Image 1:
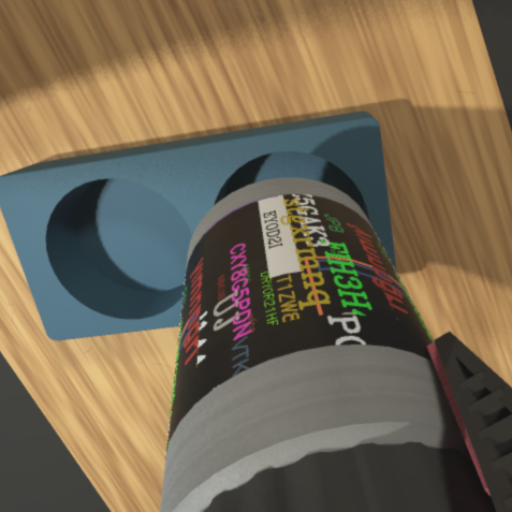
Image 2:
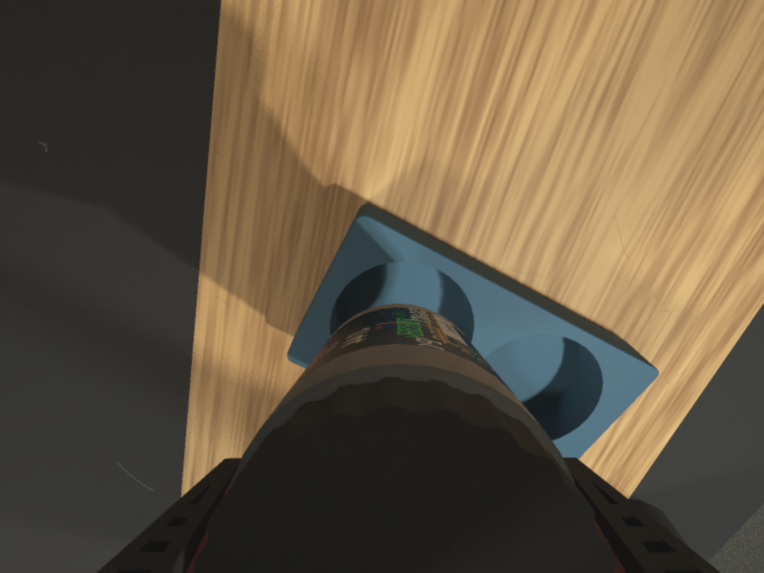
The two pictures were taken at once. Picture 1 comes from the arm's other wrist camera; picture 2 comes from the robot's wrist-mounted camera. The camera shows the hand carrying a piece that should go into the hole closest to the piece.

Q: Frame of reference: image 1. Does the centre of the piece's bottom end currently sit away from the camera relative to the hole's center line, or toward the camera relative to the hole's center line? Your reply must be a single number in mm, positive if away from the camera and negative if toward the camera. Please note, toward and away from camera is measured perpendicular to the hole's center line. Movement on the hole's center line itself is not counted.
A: -4.2
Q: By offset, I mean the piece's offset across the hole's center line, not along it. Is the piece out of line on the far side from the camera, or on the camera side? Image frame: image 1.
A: On the camera side, 4.2 mm.
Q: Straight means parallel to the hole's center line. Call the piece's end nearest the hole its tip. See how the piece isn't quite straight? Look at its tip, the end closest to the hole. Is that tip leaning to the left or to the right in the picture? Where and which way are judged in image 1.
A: Left
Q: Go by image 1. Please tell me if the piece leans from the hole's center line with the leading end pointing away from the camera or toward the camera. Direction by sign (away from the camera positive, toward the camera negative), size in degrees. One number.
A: -11
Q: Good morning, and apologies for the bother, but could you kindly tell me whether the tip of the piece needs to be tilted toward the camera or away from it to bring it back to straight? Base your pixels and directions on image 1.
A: Away
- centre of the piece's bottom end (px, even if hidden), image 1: (282, 257)
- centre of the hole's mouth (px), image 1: (289, 229)
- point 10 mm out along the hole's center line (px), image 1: (288, 238)
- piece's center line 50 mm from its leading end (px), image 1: (308, 386)
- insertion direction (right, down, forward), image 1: [0.05, -0.28, 0.96]
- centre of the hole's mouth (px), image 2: (401, 329)
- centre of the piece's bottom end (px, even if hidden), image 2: (398, 384)
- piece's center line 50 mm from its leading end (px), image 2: (399, 451)
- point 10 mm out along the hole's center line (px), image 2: (402, 340)
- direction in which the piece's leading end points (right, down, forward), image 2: [0.03, -0.09, 1.00]
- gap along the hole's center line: 36.7 mm
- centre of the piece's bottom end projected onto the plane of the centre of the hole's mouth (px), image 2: (395, 336)
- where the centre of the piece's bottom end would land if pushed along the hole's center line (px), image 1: (290, 219)
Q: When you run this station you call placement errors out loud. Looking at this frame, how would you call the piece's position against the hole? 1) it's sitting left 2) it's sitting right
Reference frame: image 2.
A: 1
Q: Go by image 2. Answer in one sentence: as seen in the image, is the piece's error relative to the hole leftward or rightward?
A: Its error is leftward.
